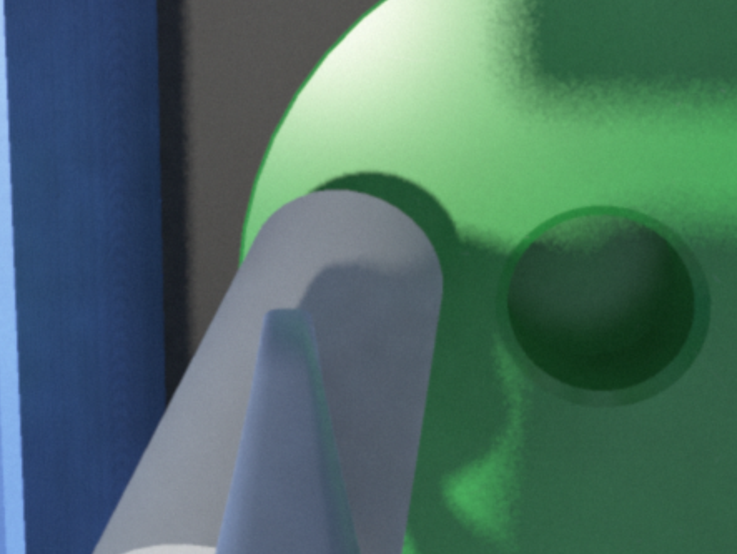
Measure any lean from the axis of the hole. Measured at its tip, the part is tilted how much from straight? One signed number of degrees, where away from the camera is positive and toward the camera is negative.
-13.3°

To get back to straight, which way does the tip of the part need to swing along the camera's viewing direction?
Away from the camera

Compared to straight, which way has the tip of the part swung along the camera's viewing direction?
Toward the camera

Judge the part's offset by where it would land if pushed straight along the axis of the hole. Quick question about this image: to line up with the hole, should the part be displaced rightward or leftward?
It should be displaced rightward.

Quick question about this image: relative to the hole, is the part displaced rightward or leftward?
It's displaced leftward.

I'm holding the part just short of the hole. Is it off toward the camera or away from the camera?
It's off toward the camera.

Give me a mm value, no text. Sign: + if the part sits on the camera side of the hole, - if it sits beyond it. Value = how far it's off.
12.2

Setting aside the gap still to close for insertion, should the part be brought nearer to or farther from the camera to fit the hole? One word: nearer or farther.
farther

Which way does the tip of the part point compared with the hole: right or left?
Right

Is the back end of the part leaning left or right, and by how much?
Left, 5.5°
